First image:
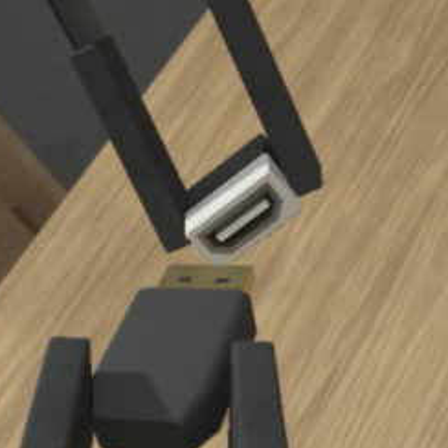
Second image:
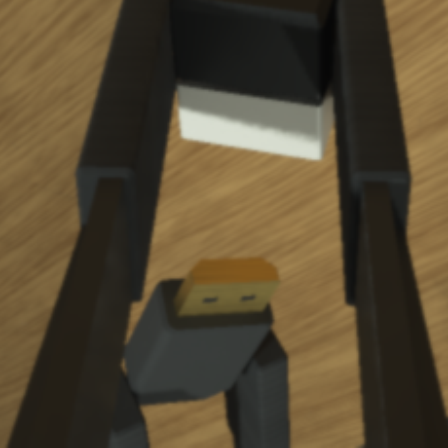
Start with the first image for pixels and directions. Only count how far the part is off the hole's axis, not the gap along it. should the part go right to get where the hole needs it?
yes
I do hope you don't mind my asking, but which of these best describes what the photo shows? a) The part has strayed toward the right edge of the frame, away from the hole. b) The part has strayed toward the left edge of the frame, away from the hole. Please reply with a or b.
b
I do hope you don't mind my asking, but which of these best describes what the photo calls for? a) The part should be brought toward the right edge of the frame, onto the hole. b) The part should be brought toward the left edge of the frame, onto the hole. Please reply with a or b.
a
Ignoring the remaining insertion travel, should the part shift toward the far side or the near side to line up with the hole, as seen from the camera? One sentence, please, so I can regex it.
It should shift toward the far side.
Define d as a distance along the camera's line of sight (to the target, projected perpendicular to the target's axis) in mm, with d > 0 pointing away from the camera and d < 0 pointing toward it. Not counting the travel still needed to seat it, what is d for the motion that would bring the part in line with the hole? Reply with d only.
2.0
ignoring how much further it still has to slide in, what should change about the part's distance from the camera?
make it farther
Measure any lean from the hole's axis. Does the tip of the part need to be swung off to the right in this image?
No.
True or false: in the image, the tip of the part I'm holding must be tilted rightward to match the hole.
False
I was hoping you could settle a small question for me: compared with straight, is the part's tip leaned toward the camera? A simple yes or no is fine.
Yes
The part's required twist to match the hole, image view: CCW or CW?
CCW
